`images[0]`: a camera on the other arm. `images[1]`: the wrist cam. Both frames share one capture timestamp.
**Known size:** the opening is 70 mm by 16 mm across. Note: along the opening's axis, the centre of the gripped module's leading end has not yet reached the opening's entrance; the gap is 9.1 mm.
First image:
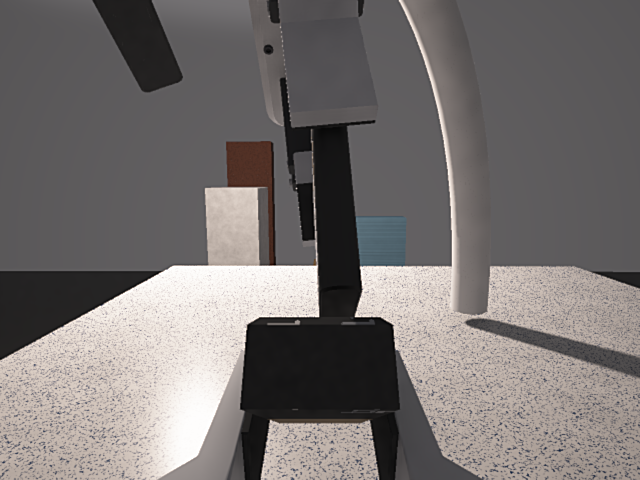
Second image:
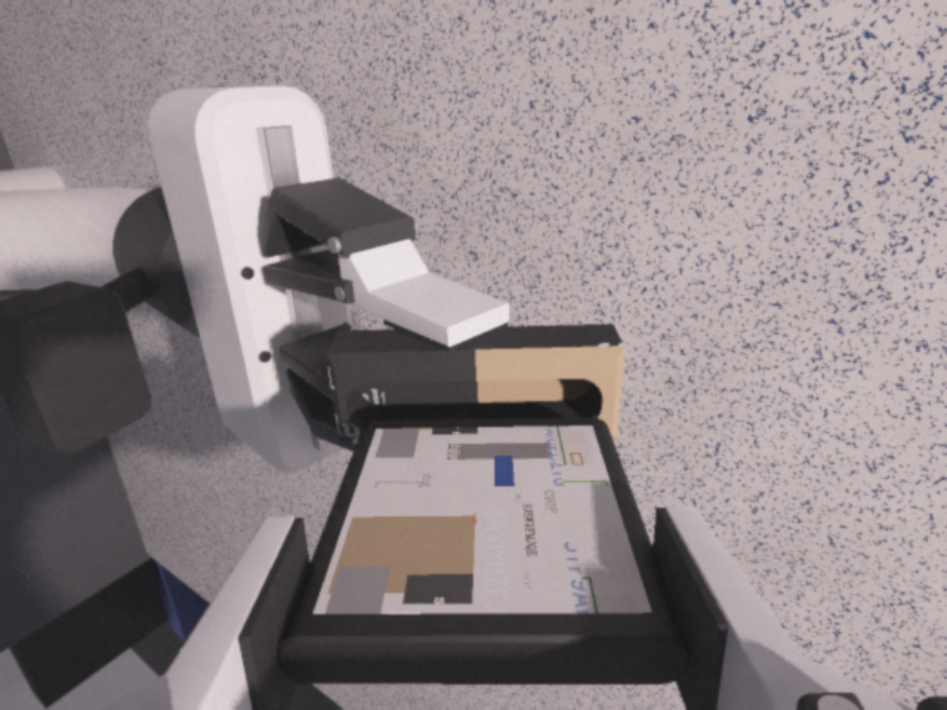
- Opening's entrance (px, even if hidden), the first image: (325, 351)
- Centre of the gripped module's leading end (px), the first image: (336, 322)
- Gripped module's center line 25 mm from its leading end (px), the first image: (332, 247)
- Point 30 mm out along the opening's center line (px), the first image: (325, 256)
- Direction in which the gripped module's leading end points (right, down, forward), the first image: [0.04, 0.90, -0.43]
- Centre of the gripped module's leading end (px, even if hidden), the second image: (484, 435)
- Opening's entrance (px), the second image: (474, 406)
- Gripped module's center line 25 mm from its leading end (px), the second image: (483, 493)
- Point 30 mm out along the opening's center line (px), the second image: (472, 474)
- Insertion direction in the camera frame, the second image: [0.01, -0.43, 0.90]
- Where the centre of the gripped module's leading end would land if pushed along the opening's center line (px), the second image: (484, 416)
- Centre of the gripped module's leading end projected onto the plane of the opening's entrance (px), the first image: (337, 353)

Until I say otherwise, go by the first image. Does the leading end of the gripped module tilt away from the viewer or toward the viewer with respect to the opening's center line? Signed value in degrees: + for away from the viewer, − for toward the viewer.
+1

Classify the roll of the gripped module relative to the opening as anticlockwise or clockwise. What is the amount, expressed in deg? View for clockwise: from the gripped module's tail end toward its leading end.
0°

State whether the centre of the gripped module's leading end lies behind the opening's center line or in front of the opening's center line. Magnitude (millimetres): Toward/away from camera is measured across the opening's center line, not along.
Behind, 2.8 mm

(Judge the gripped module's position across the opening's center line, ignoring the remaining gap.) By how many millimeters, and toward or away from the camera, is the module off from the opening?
2.8 mm away from the camera.

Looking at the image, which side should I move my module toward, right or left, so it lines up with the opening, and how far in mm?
Left, 3.3 mm

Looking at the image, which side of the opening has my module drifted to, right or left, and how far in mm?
Right, 3.3 mm
